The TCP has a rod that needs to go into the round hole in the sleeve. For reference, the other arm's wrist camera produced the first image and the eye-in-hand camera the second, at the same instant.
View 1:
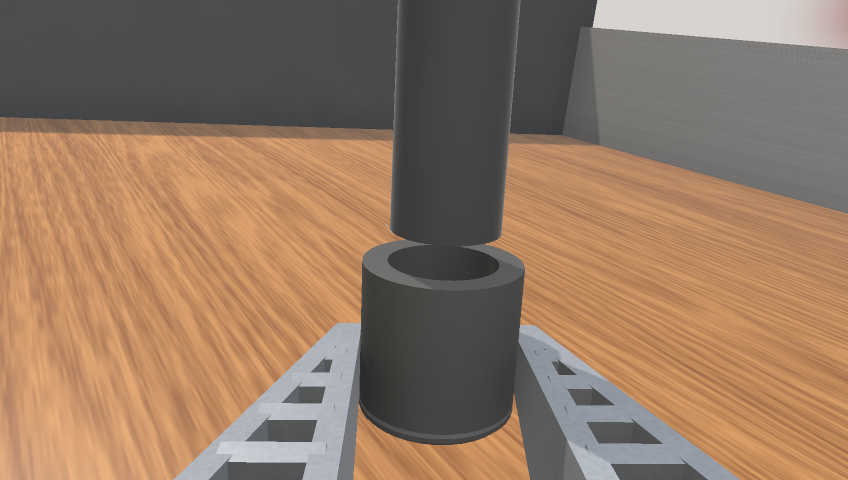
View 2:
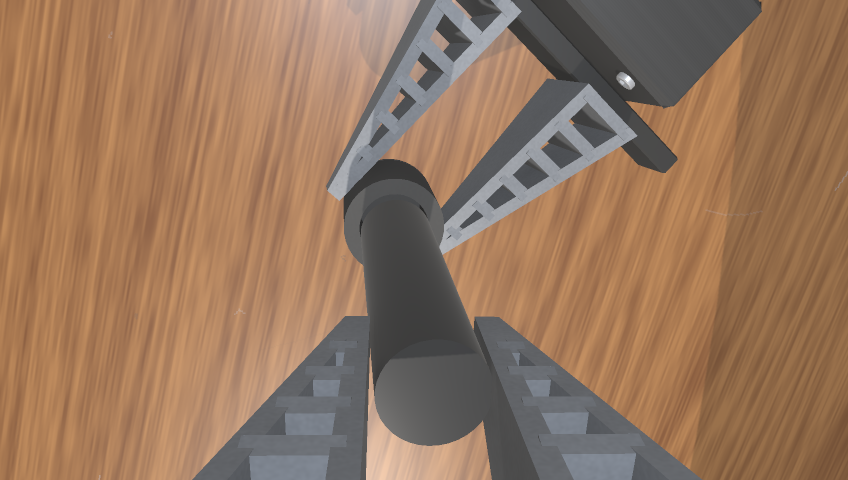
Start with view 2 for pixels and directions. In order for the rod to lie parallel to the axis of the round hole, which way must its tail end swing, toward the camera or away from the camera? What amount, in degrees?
0°
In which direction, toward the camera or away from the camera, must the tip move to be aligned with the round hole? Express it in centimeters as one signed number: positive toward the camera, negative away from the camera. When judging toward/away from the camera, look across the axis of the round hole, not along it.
-0.01
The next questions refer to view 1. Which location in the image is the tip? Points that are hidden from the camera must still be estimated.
(445, 229)
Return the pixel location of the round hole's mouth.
(443, 261)
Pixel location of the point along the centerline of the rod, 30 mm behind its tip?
(457, 26)
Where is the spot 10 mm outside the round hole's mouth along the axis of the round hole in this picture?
(446, 199)
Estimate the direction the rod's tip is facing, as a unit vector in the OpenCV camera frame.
[-0.05, 0.96, 0.28]
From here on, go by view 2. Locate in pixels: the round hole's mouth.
(394, 227)
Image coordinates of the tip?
(395, 233)
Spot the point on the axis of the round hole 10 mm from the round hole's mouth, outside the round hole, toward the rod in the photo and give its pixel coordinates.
(397, 240)
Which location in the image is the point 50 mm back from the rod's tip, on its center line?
(416, 318)
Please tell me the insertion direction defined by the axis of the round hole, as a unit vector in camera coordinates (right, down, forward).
[-0.11, -0.31, 0.95]
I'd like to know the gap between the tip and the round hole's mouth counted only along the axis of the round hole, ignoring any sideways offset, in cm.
0.52 cm
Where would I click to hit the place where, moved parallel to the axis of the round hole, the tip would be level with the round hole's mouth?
(394, 227)
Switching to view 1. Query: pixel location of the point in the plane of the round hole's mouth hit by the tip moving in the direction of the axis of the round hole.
(443, 261)
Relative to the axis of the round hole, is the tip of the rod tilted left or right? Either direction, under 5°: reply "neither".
neither
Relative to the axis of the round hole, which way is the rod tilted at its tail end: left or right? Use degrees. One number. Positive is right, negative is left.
0
